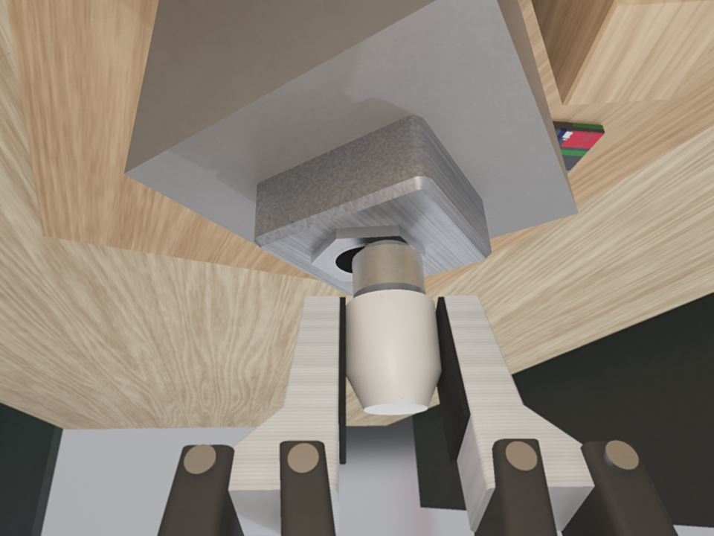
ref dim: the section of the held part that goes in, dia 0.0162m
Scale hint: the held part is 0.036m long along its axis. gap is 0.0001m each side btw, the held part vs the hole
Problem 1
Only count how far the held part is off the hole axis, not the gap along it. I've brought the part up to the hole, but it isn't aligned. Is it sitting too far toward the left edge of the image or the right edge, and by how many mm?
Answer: The right edge, 4.6 mm

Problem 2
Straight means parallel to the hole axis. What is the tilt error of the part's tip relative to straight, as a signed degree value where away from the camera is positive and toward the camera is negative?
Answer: +2°

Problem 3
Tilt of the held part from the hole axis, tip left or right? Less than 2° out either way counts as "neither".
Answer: neither

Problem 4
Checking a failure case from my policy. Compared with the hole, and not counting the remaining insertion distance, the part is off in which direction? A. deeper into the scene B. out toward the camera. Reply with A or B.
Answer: B

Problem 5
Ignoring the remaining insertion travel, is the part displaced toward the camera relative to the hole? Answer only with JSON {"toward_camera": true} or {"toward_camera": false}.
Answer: {"toward_camera": true}
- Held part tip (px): (386, 252)
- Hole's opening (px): (368, 261)
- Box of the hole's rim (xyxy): [335, 245, 401, 274]
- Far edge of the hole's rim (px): (369, 274)
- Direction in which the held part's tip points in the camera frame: [-0.02, -0.89, 0.45]
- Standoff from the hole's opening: 0.13 cm
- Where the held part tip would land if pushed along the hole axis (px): (386, 247)
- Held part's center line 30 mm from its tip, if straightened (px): (396, 381)
